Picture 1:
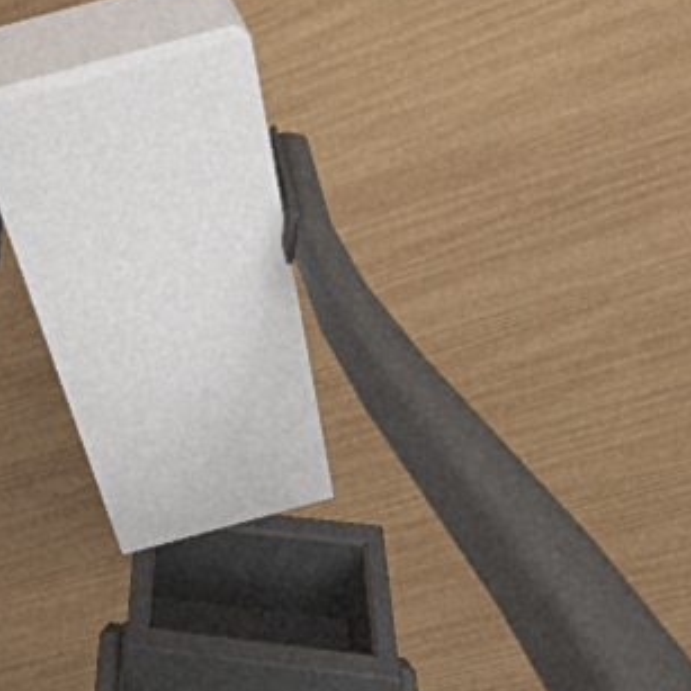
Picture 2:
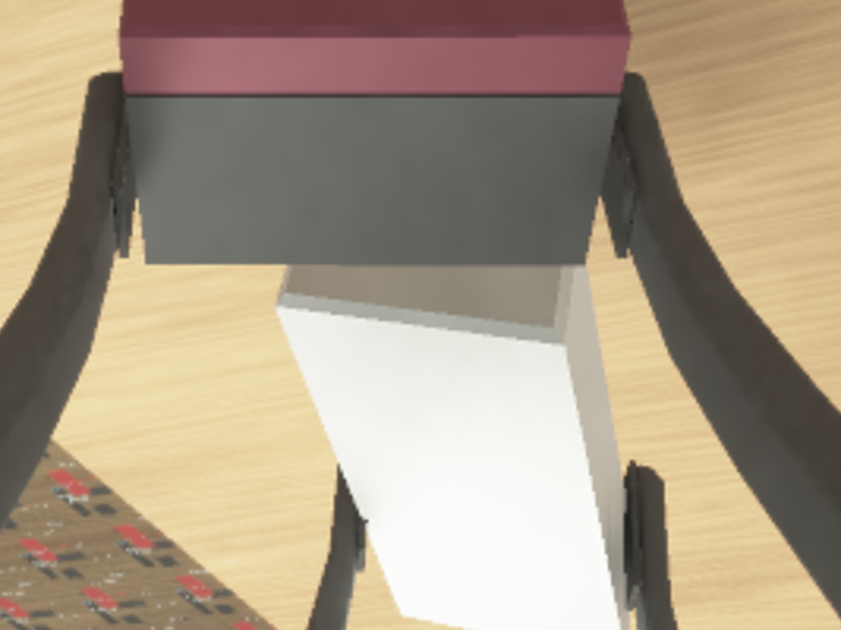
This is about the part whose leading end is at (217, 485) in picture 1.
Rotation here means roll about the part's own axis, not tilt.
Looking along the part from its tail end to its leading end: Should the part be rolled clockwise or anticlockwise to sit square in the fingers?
clockwise

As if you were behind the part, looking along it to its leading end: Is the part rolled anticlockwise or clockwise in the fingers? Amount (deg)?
7.4° anticlockwise

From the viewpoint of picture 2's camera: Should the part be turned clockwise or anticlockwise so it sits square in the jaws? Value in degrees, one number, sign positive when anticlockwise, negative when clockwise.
7.4

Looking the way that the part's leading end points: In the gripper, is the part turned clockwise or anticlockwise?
anticlockwise

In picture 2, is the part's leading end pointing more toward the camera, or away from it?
toward
